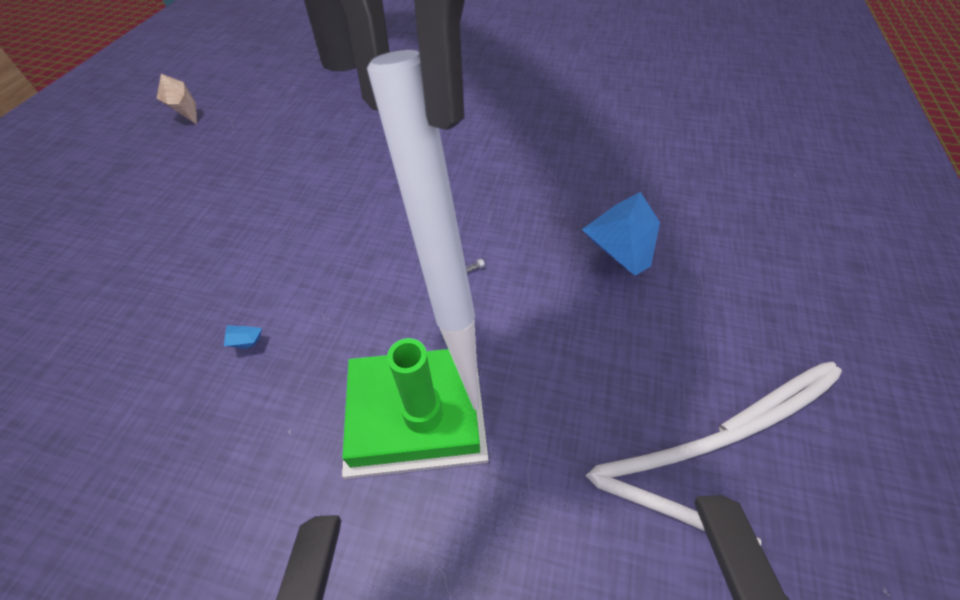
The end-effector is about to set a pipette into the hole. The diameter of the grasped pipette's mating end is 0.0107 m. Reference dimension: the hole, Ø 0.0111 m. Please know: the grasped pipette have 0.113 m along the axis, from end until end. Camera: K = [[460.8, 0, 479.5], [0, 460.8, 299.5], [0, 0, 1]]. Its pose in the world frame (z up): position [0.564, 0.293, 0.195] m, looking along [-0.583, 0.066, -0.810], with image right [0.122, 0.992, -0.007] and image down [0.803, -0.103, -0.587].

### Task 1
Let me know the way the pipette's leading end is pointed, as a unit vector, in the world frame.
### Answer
[0.23, 0.10, -0.97]
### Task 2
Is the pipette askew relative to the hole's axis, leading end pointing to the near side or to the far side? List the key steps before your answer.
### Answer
Leading end at [476, 406]
50 mm back along its center line: [451, 301]
If it were straight, that would be at [473, 331]
The difference has a component of 36.6 px to the far side
At about 3.04 px/mm, that's 36.6 / 3.04 = 12.0 mm
Its top leans asin(12.0 / 50) = 14° that way, so its leading end points to the near side
Answer: near side
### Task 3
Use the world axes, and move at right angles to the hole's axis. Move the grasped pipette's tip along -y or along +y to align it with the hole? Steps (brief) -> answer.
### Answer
Move right ≈ -21.7 mm, along [-0.08, 1.00, 0.00]
Move to the far side ≈ 26.0 mm, along [-1.00, -0.08, 0.00]
y: -21.7 × 1.0 + 26.0 × -0.08 = -23.8 mm
Answer: -y
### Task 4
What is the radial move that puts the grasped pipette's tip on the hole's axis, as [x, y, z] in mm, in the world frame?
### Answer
[-24.1, -23.8, 0.0]
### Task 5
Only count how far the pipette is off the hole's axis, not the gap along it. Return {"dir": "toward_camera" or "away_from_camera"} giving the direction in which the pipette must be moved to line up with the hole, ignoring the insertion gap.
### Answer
{"dir": "away_from_camera"}
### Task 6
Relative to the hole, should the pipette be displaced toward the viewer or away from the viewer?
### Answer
Away from the viewer
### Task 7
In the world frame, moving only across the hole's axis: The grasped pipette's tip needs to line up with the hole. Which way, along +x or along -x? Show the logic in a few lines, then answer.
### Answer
Move right ≈ -21.7 mm, along [-0.08, 1.00, 0.00]
Move to the far side ≈ 26.0 mm, along [-1.00, -0.08, 0.00]
x: -21.7 × -0.08 + 26.0 × -1.0 = -24.3 mm
Answer: -x
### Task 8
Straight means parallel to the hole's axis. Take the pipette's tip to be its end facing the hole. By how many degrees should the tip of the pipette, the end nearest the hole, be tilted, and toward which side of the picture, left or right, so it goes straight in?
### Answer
5° to the left
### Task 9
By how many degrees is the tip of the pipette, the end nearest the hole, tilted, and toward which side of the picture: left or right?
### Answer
5° to the right
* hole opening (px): [406, 355]
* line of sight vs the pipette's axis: 36°
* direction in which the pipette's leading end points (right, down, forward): [0.13, 0.74, 0.65]
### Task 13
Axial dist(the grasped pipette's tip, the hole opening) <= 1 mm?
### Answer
yes
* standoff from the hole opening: 0.4 mm
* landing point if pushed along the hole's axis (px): [476, 407]
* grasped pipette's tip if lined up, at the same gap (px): [406, 354]
